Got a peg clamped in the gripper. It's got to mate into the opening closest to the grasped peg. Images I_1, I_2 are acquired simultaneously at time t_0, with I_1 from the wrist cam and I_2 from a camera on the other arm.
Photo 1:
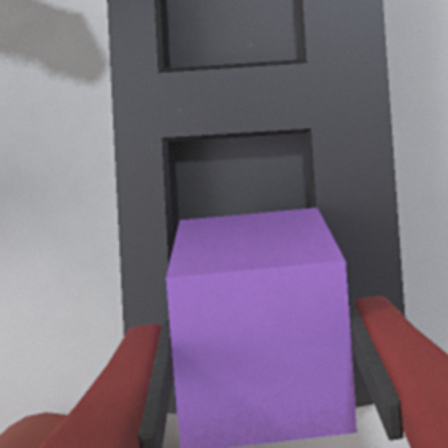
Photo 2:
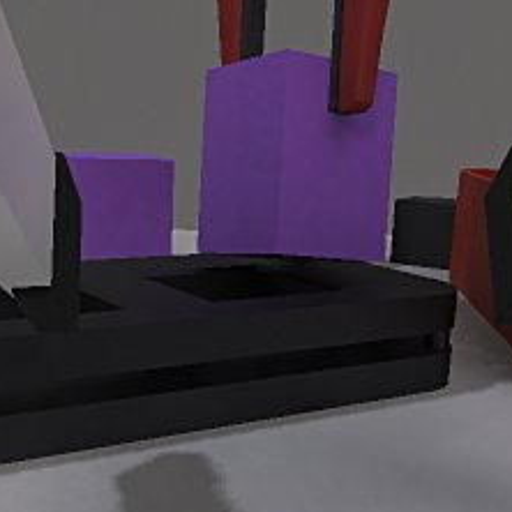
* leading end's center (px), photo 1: (254, 281)
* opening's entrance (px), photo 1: (240, 208)
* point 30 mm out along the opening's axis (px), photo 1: (216, 230)
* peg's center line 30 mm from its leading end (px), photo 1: (261, 340)
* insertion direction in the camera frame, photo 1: [0.07, 0.05, 1.00]
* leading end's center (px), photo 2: (289, 257)
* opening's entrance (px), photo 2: (237, 281)
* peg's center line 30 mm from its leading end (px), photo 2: (298, 105)
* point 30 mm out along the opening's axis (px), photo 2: (244, 119)
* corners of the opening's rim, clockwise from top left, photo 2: (135, 273), (256, 265), (342, 289), (213, 300)
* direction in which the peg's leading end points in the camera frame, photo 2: [-0.05, 0.99, 0.10]
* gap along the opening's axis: 3.5 mm
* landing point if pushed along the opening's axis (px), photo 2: (288, 274)
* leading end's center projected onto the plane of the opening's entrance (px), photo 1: (256, 277)

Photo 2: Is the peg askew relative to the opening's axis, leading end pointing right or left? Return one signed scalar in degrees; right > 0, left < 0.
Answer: 0

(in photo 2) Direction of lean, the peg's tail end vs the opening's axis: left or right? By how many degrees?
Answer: 0°

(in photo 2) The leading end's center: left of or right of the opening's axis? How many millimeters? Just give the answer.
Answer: right, 10.0 mm

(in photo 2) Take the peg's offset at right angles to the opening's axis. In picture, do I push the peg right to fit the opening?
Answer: No

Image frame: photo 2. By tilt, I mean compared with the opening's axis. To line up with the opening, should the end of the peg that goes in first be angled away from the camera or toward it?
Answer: away

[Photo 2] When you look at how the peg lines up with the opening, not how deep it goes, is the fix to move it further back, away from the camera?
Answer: No
